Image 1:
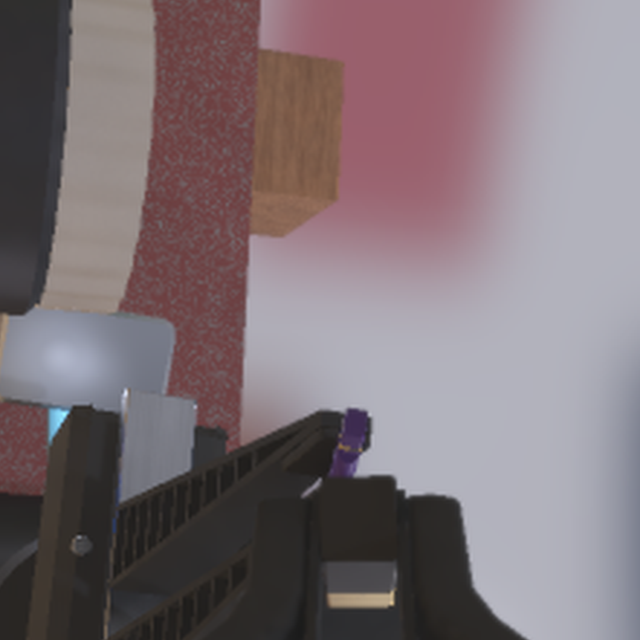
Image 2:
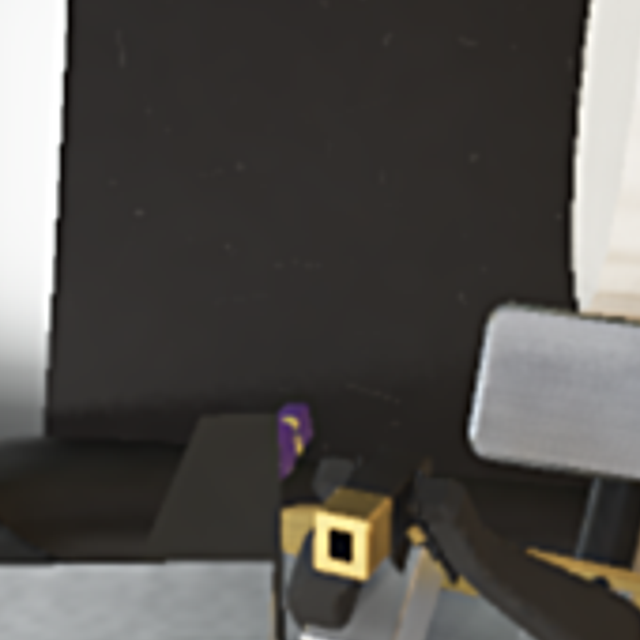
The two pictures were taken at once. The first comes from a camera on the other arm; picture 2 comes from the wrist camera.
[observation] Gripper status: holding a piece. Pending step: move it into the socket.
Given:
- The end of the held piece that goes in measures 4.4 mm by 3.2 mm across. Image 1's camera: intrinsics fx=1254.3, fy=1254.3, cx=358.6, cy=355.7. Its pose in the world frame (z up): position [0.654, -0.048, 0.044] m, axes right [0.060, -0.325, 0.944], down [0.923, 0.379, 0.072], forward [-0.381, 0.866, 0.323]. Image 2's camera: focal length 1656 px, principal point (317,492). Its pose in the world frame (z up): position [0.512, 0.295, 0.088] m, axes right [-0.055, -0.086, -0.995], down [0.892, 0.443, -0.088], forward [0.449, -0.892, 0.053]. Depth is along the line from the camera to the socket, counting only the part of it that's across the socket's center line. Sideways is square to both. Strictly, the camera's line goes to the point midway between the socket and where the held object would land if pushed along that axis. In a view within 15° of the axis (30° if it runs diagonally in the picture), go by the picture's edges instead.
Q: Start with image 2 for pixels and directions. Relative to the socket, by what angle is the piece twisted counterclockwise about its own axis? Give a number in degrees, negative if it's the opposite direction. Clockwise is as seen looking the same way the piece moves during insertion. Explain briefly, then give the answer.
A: Across its tip, its midline runs from (286,421) to (310,420)
Matched to the socket, that would run from (286,419) to (310,422)
So it's rolled about 9° counterclockwise
Answer: 9
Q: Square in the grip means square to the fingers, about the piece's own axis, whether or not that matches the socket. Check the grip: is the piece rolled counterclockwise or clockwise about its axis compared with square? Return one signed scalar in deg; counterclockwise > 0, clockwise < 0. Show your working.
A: Across its tip, its midline runs from (286,421) to (310,420)
Square in the fingers, that would run from (286,419) to (310,422)
So it's rolled about 8° counterclockwise
Answer: 8
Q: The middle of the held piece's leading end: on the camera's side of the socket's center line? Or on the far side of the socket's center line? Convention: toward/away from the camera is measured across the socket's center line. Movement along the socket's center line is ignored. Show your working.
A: Image 2: tip at (298,421), socket at (340,545)
Image 1: tip at (355,422), socket at (359,569)
Let g be the gap along the axis, d the offset away from image 2's camera, and s the offset downward in image 2
s ≈ -15.5 mm
In image 2 it looks -7.5 mm out along the axis: 0.58 g + 0.82 d + 0.05 s = -7.5
In image 1 it looks -0.3 mm across the axis (right is positive): 0.64 d - 0.76 s = -0.3
Solving: g = 15.1 mm, d = -18.9 mm
Answer: Camera's side
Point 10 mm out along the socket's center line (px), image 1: (360,586)
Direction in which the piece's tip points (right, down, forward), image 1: [0.10, -0.41, -0.91]
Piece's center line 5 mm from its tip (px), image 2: (285,437)
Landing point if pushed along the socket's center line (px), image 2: (346,380)
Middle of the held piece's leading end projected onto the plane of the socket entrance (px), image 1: (354,384)
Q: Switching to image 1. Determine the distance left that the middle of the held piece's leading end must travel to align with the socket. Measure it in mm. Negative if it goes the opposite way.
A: -0.2
